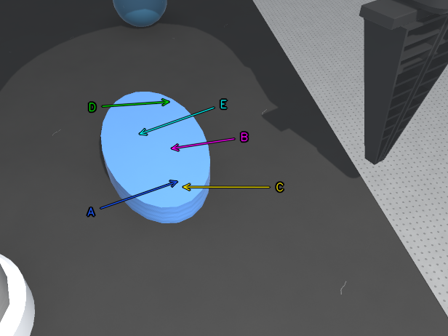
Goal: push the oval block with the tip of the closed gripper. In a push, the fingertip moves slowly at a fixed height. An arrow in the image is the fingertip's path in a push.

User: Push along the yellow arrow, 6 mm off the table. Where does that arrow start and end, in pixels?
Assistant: From (269, 187) to (183, 187)

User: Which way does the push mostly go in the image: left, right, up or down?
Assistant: left

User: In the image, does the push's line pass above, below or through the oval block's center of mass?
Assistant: Below it

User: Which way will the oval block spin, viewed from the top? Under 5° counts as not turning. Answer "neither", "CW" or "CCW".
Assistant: CW
